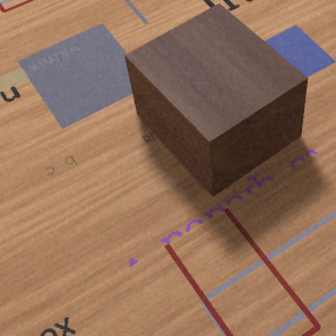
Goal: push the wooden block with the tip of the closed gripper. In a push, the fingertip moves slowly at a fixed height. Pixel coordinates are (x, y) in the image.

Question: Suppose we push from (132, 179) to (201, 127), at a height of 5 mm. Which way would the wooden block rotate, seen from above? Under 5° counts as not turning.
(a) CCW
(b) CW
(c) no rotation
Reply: c
